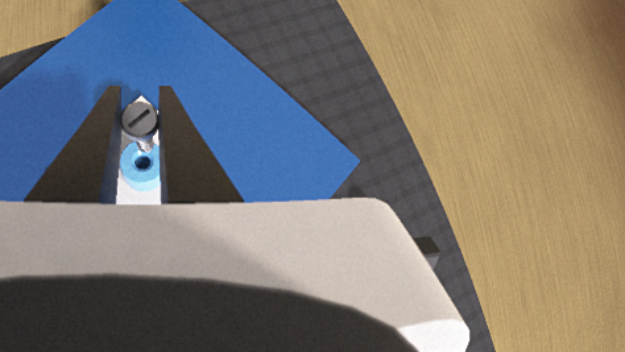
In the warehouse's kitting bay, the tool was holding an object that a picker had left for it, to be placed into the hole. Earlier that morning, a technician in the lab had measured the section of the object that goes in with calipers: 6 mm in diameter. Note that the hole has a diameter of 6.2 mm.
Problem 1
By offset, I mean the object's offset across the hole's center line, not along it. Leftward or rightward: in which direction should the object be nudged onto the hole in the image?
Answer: Leftward
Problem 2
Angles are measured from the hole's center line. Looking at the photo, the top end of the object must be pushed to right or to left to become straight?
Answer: right
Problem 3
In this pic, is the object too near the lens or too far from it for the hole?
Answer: Too near
